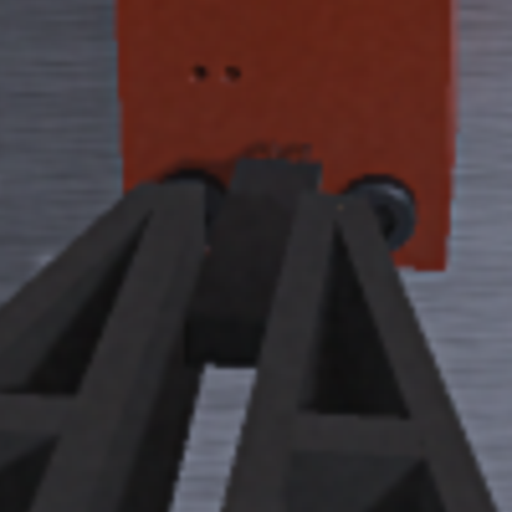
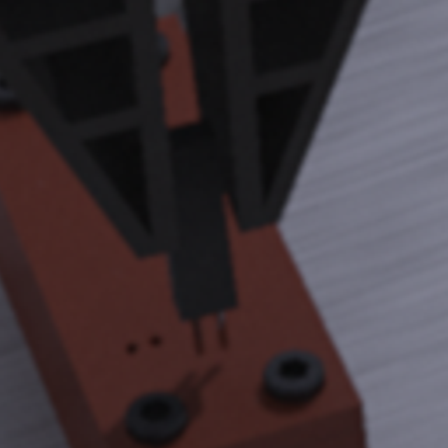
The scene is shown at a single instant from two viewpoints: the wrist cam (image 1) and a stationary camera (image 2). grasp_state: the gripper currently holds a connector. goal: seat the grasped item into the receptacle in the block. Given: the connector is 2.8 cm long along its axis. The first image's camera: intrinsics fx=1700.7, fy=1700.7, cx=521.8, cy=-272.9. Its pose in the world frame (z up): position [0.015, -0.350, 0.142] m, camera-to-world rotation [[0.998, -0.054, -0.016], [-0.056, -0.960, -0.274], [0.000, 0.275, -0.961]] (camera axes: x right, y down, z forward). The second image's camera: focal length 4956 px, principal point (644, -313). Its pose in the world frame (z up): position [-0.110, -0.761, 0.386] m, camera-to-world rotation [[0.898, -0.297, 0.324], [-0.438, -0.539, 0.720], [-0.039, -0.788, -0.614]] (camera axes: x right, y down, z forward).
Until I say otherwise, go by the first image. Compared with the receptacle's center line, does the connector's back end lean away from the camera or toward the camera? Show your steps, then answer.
If it were straight, the connector would be seen about 31° from end-on
It's seen about 25° from end-on
Its back end leans 31 - 25 = 6° toward the camera, so its tip points away from the camera
Final answer: toward
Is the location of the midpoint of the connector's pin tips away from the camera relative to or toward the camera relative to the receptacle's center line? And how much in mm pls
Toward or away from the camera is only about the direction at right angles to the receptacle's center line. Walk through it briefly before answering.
The first image: tip at (289, 147), receptacle at (214, 74)
The second image: tip at (212, 349), receptacle at (143, 344)
Let g be the gap along the axis, d the offset away from the first image's camera, and s the offset to the right in the first image
s ≈ 7.2 mm
In the first image it looks 3.3 mm out along the axis: 0.49 g + 0.87 d - 0.05 s = 3.3
In the second image it looks -1.6 mm out along the axis: 0.71 g - 0.7 d - 0.07 s = -1.6
Solving: g = 1.7 mm, d = 3.3 mm
Final answer: away, 3.3 mm
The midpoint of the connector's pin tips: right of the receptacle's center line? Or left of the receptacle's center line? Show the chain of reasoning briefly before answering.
Tip at (289, 147), receptacle at (214, 74)
Gap along the axis ≈ 1.7 mm
Pushed straight in, it lands at (292, 136)
Its miss has a component of 92.6 px right
Scale that way ≈ 12.93 px/mm
Offset = 92.6 / 12.93 = 7.2 mm
Final answer: right
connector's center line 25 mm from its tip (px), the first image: (241, 317)
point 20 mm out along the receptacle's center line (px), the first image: (161, 217)
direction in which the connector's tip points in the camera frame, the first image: [-0.01, -0.18, 0.98]
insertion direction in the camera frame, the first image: [0.00, -0.27, 0.96]
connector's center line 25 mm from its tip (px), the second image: (185, 157)
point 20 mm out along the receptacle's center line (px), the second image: (123, 204)
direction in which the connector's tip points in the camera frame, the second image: [0.06, 0.84, 0.54]
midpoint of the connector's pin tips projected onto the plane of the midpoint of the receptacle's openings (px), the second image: (213, 361)
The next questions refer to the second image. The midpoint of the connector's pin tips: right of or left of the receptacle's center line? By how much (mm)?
right, 6.8 mm
